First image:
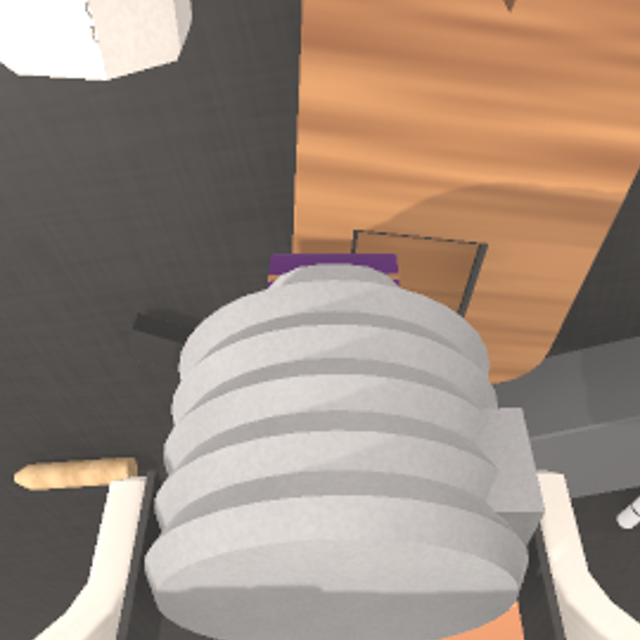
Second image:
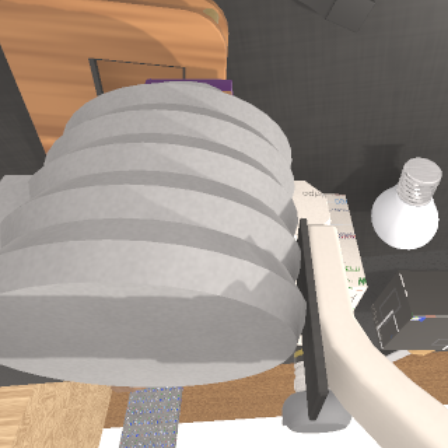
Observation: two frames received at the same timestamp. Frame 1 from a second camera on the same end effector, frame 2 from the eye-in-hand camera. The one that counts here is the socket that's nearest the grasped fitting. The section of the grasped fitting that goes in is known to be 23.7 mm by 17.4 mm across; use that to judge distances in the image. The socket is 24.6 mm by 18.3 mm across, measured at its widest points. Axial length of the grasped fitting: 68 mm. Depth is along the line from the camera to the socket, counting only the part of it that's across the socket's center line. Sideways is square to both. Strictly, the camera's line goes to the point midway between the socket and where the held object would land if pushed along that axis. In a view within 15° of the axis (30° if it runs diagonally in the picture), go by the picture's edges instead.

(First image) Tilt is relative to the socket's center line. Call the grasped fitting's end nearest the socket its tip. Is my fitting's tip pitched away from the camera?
No.
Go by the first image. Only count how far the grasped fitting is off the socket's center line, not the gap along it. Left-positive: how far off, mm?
16 mm
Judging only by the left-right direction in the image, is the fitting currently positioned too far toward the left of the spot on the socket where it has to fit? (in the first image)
Yes
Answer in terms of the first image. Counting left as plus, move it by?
-16 mm
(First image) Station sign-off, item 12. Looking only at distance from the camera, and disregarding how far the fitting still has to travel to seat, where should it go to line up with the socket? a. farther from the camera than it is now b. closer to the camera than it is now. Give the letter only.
a
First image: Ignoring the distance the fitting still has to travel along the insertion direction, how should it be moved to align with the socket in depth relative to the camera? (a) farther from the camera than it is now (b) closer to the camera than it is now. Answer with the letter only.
a
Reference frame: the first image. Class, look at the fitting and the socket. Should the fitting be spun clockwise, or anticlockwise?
clockwise
